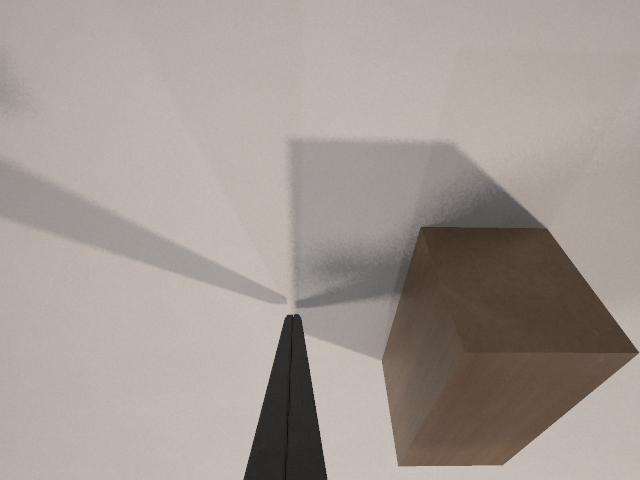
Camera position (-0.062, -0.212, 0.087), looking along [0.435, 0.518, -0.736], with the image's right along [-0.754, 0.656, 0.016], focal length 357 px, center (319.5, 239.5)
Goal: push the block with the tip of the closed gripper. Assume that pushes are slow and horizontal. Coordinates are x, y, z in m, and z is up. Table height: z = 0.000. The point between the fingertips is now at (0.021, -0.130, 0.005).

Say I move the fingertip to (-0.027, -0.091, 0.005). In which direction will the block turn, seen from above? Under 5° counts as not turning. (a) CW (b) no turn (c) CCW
a

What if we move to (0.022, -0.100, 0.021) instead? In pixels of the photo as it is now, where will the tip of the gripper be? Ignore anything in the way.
(342, 384)

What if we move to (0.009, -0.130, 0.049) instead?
(318, 427)
